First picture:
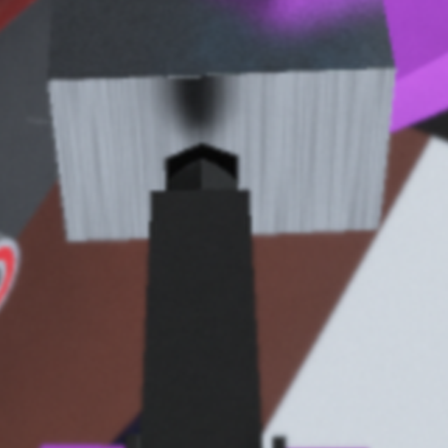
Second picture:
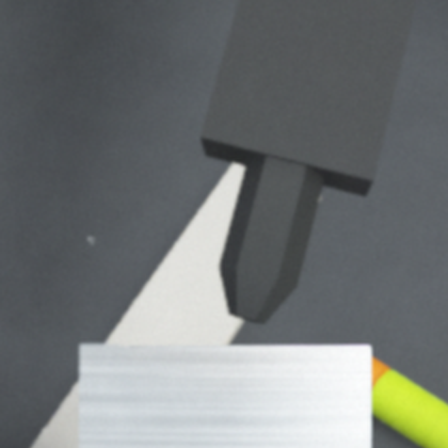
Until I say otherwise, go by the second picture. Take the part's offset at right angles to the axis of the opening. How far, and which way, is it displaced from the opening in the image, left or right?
3.1 mm right
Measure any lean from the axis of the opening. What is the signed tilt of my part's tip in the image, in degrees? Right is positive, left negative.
-15°
